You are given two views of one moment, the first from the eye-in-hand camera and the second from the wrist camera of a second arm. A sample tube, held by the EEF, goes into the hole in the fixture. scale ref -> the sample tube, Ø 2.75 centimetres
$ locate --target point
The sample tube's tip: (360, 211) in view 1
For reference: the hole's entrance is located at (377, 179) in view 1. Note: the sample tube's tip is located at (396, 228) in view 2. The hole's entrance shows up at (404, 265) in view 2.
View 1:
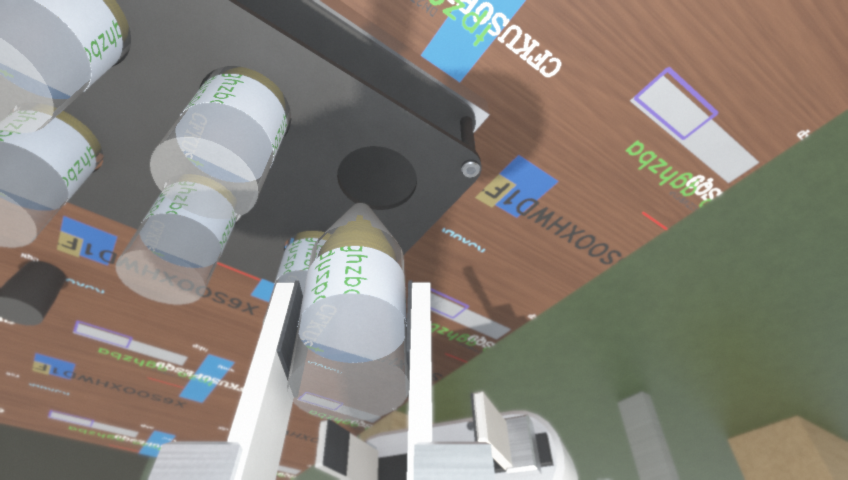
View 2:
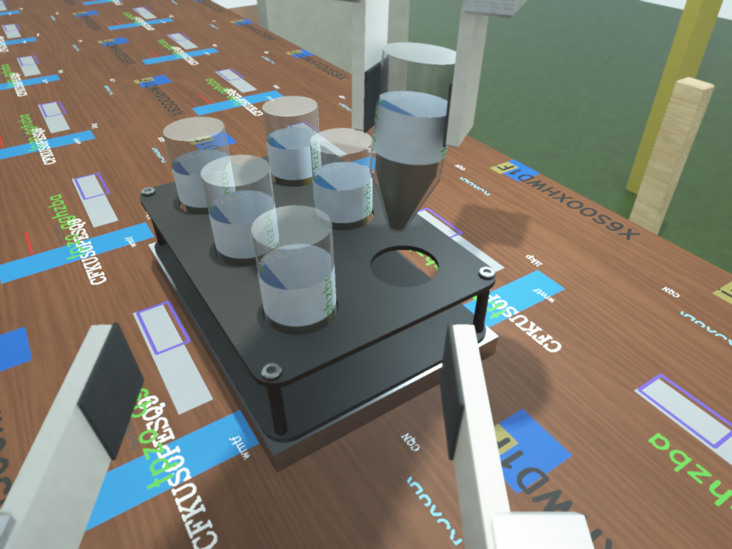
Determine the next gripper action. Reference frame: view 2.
Tilt the sample tube's tail end 6 deg left and 3 deg closer to the camera, pivoting on its leading end. Move the sample tube 3.8 mm right and 1.4 mm closer to the camera. Then push it straight in.
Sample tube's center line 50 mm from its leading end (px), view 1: (353, 327)
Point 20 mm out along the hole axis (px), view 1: (372, 216)
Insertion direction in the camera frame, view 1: [0.01, -0.71, 0.71]
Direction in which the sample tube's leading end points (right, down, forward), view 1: [-0.07, -0.64, 0.76]
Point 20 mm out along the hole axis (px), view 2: (406, 225)
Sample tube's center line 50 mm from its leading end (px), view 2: (415, 106)
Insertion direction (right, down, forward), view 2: [0.01, 0.79, 0.62]
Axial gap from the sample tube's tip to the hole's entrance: 17.5 mm
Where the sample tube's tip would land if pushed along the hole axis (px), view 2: (395, 262)
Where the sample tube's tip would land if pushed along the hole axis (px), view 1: (366, 179)
